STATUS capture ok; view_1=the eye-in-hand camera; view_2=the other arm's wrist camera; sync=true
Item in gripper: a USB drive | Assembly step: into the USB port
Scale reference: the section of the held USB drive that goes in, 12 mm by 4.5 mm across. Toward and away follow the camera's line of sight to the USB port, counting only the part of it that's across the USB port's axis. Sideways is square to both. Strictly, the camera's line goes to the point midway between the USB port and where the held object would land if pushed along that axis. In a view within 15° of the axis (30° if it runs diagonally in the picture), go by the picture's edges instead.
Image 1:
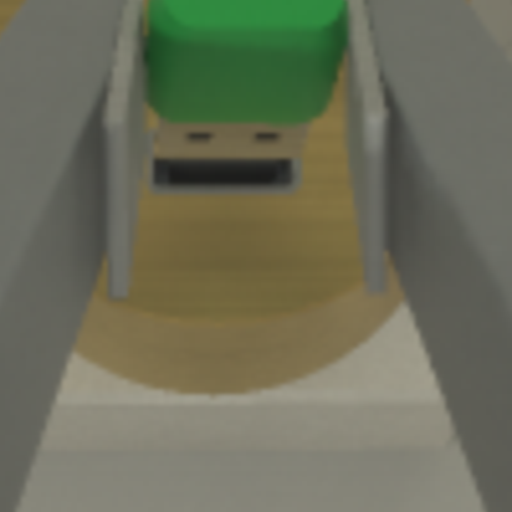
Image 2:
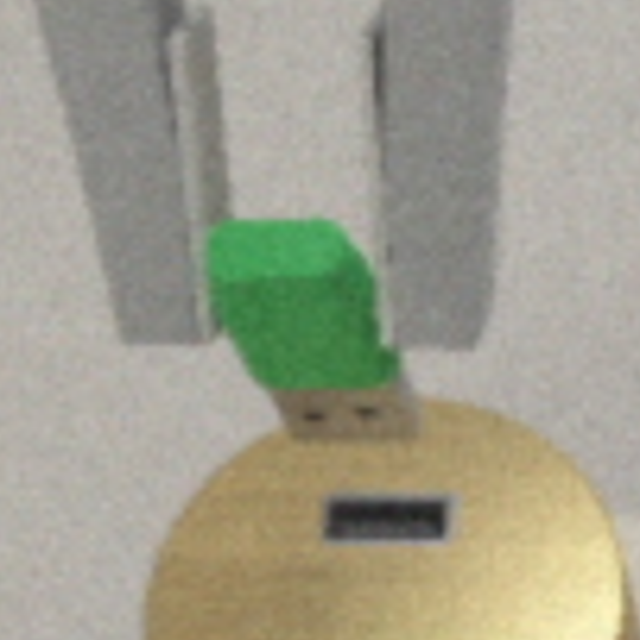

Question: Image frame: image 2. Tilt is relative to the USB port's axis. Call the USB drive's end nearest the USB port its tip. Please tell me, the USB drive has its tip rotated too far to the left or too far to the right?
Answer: Too far to the right.
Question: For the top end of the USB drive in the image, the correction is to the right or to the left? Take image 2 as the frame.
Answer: right
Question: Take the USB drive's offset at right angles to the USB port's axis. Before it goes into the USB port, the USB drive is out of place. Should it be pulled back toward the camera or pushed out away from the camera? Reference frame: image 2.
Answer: Pulled back
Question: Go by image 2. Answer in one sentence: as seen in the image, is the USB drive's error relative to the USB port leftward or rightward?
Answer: Its error is rightward.
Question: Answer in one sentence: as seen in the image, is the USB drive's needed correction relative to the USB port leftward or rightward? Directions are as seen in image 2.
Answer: Its needed correction is leftward.
